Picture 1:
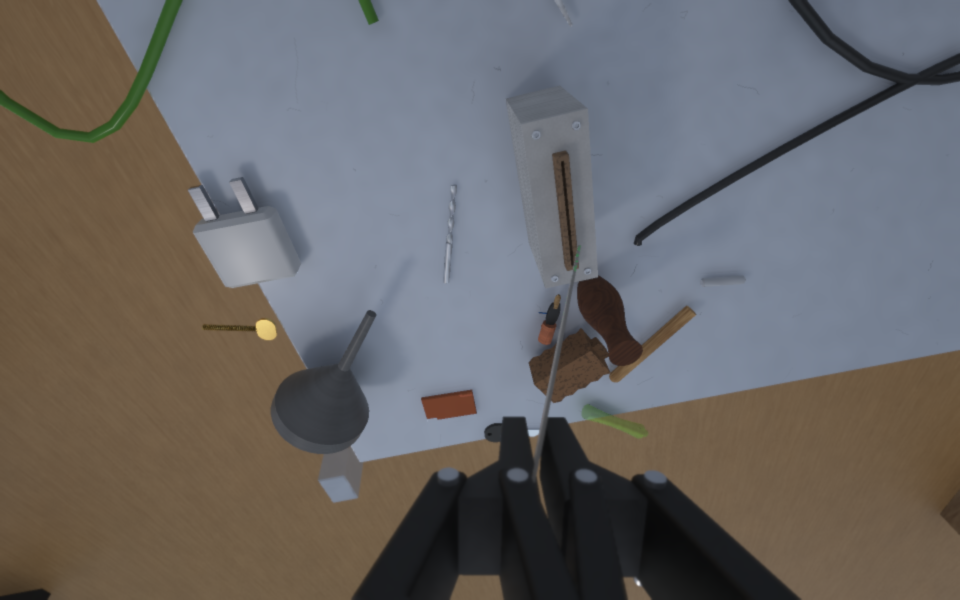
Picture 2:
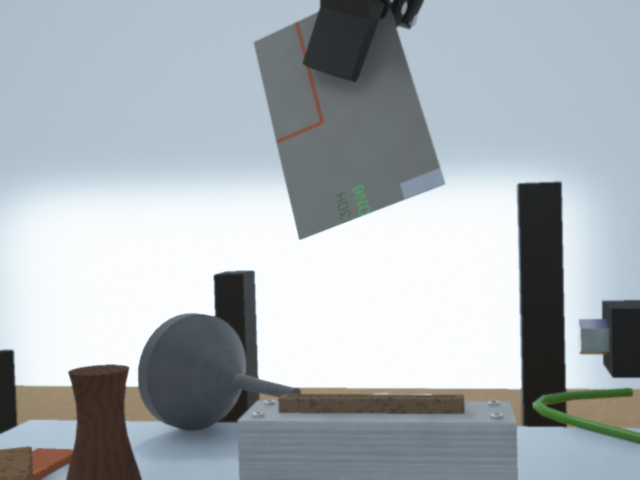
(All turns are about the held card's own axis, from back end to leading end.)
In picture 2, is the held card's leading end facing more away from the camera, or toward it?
toward

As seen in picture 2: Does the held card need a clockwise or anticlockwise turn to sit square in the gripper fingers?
anticlockwise

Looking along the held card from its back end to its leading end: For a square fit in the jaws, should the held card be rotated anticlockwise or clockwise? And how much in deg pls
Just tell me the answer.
2° clockwise

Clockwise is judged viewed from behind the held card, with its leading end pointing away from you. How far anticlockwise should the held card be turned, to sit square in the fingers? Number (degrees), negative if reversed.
-2
